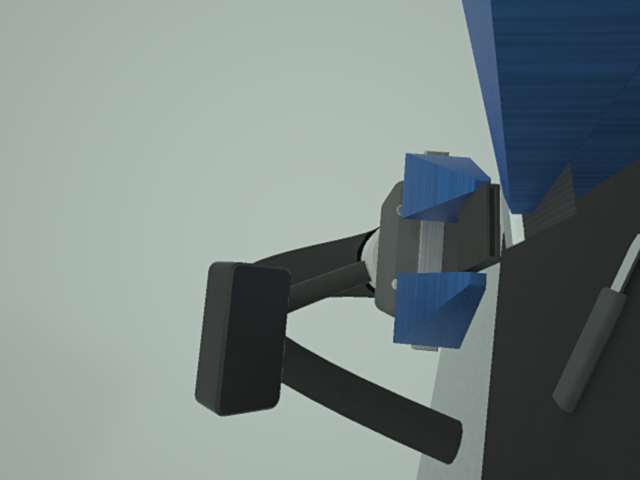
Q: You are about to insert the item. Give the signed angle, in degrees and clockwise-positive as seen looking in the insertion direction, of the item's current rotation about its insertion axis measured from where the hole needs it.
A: -5°
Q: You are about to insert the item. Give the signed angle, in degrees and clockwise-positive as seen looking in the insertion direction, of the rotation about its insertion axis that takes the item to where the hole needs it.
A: +5°
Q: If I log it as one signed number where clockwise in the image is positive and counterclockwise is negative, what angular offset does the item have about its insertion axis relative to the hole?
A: -5°
